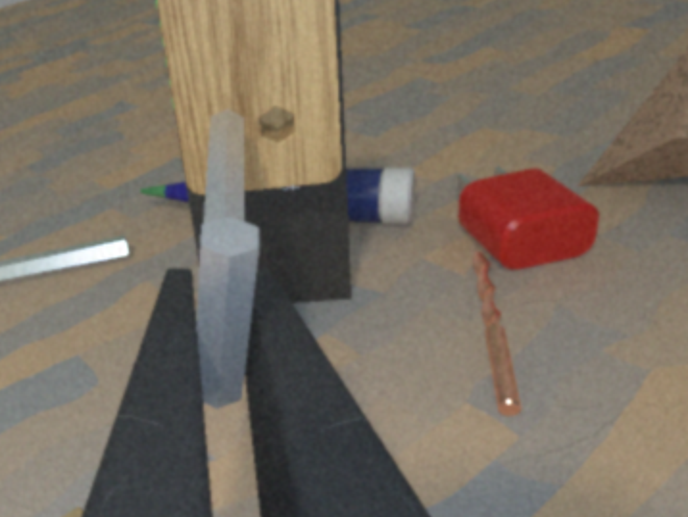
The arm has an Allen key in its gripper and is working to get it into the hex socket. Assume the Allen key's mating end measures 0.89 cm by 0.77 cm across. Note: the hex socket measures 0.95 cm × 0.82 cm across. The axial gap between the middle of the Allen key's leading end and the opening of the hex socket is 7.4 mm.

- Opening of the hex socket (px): (277, 126)
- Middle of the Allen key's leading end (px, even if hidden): (226, 124)
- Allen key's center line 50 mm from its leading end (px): (222, 261)
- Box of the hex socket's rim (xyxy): [259, 108, 294, 143]
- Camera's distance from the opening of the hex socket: 18.9 cm
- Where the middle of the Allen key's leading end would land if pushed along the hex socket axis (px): (227, 113)
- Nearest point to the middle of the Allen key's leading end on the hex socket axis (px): (277, 138)
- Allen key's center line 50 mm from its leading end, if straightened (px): (216, 229)

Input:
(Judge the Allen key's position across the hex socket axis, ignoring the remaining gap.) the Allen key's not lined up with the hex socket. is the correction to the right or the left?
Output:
to the right

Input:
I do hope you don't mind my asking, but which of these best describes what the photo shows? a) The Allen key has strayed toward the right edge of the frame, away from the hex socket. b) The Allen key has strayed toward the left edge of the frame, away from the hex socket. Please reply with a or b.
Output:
b

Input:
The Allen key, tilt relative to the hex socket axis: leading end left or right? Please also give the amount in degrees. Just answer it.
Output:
Left, 1°

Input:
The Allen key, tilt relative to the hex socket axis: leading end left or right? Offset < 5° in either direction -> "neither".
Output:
neither

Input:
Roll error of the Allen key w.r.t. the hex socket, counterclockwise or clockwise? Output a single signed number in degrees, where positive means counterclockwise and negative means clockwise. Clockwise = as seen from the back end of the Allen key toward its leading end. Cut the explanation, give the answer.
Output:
-11

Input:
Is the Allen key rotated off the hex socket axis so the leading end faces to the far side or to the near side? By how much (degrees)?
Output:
Near side, 8°

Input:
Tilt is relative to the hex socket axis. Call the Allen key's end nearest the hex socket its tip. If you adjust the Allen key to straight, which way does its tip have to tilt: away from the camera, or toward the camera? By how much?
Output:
Away from the camera, 8 degrees

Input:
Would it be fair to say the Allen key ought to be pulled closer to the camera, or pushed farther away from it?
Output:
pushed
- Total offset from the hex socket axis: 12.4 mm
